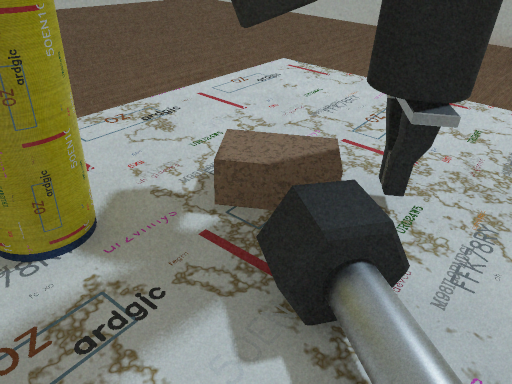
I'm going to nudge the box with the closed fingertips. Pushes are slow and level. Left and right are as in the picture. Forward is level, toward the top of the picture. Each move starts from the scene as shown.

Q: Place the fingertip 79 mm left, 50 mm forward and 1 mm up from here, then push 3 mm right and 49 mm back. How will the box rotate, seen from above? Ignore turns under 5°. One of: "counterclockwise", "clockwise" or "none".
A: counterclockwise

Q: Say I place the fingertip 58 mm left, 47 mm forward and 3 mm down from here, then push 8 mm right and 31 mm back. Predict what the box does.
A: It slides, and turns clockwise by about 30° (seen from above).

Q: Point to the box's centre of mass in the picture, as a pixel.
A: [278, 170]

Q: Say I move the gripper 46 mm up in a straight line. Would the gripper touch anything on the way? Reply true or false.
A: false

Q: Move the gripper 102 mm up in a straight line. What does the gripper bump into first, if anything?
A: Nothing

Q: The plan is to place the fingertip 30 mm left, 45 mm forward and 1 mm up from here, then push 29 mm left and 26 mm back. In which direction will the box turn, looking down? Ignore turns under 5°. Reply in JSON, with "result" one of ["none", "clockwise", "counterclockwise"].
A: {"result": "clockwise"}
